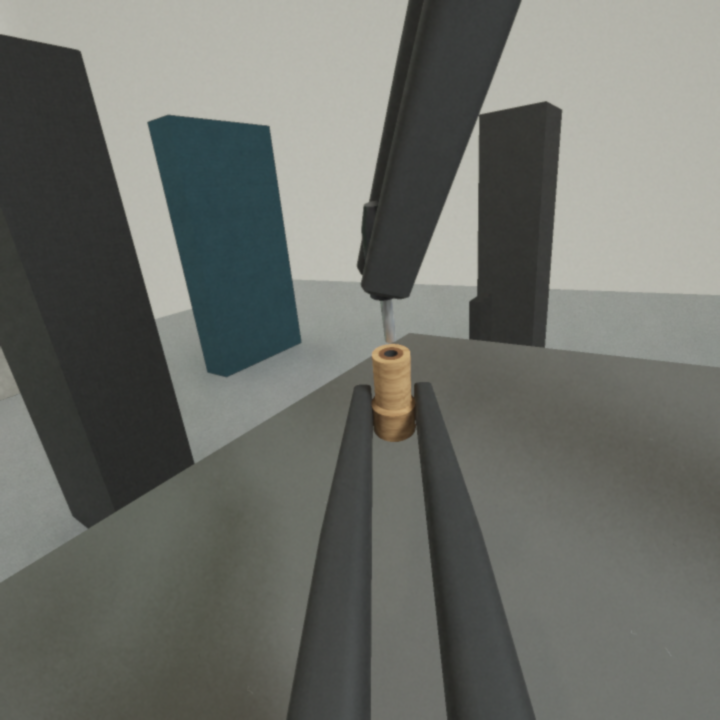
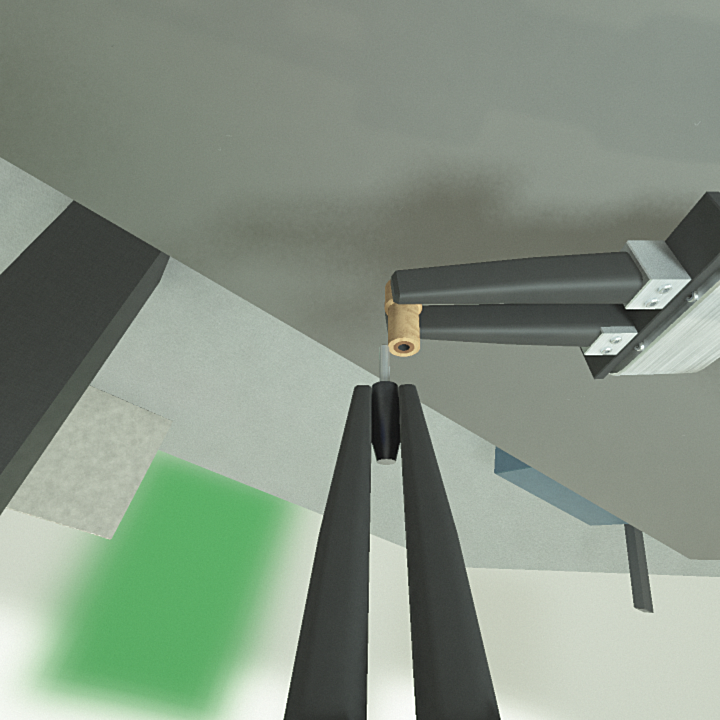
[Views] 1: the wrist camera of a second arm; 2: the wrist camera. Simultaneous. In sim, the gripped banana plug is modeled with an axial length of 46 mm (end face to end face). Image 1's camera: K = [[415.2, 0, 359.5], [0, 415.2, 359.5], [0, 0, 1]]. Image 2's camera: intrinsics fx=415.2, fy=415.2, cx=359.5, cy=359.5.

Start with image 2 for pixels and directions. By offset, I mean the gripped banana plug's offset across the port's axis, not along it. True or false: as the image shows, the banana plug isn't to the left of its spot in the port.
False
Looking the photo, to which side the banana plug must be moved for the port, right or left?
Right
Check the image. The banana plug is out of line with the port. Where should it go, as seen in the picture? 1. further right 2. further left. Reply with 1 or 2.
1
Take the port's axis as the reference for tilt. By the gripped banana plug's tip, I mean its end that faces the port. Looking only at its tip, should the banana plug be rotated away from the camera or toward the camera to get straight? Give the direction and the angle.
Away from the camera, 3.6°
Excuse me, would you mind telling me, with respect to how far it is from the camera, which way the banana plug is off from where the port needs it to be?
Too near the camera
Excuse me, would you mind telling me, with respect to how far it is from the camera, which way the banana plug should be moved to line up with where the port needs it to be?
Farther from the camera
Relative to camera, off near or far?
Near
